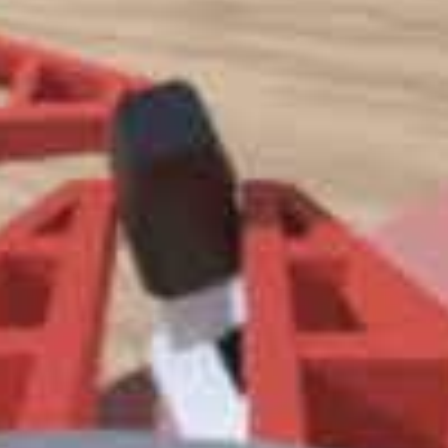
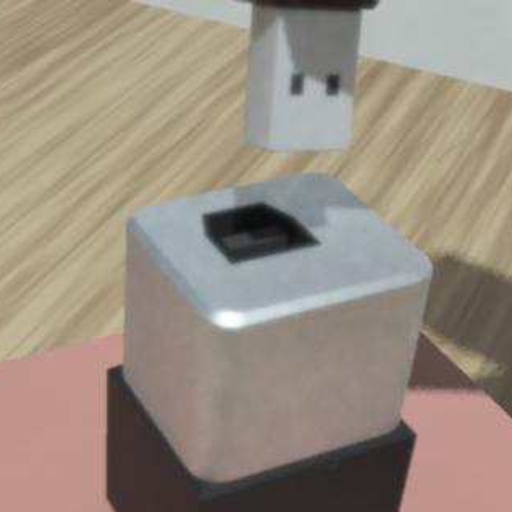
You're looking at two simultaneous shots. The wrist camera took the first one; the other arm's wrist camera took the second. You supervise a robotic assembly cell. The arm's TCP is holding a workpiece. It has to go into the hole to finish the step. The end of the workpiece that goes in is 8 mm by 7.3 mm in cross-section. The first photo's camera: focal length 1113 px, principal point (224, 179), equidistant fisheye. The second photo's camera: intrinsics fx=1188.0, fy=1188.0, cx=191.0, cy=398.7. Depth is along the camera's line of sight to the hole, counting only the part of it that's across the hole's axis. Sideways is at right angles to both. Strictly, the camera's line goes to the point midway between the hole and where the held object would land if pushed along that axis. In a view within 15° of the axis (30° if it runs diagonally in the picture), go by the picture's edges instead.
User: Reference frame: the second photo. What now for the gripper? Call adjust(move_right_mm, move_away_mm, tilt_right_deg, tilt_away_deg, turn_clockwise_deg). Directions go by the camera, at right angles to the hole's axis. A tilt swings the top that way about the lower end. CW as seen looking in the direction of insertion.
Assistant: adjust(-2.3, 3.0, 2, -18, -3)
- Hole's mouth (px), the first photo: (258, 349)
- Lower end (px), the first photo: (193, 316)
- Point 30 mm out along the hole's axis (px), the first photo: (147, 187)
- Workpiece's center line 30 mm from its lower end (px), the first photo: (164, 124)
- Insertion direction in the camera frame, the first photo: [0.38, 0.63, 0.68]
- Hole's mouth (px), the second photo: (254, 230)
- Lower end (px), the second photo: (288, 144)
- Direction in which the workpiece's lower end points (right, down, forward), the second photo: [-0.06, 0.93, 0.35]
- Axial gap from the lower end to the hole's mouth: 11 mm
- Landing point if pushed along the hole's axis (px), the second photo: (276, 249)
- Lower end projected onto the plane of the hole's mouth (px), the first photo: (231, 368)
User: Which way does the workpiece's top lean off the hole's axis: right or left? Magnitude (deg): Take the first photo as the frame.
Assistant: Right, 15.2 degrees
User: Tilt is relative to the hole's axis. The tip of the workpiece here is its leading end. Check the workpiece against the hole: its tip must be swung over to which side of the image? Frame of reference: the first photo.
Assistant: Right
